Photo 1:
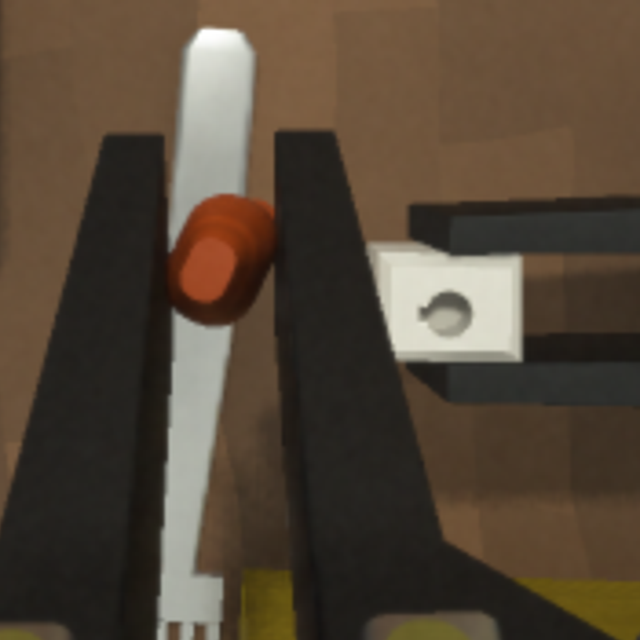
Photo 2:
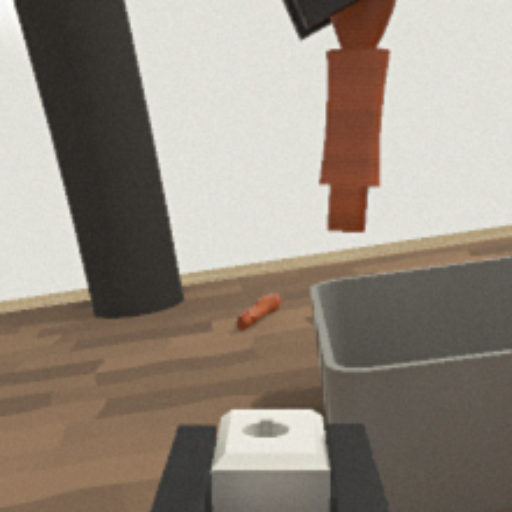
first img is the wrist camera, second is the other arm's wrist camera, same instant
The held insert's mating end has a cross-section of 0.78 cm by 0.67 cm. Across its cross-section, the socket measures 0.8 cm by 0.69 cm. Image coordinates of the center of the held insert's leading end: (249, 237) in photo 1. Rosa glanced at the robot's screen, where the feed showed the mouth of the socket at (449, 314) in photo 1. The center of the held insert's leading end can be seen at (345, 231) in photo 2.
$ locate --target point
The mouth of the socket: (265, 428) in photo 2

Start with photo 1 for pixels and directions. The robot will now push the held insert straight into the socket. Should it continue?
No. Swing the held insert's tail end 4° right and 3° down in the image, pivoting on its leading end. Roll it 24° counterclockwise, as seen from its tail end. Move the held insert 30 mm right and 14 mm down in the image. Then guide it straight in.
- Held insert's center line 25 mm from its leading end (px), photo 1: (235, 249)
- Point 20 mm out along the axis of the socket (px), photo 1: (476, 340)
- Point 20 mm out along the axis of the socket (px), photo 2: (263, 293)
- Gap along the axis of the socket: 25 mm
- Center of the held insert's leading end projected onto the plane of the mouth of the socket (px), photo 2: (342, 370)
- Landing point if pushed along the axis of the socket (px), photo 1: (247, 219)
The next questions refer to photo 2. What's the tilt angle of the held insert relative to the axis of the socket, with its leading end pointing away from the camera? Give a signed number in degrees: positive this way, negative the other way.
-5
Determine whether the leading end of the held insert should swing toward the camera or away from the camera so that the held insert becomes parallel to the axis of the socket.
Away
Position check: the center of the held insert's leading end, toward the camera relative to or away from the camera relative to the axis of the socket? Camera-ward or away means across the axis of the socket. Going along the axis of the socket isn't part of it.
Away
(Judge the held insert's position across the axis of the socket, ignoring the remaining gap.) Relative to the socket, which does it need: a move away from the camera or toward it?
toward
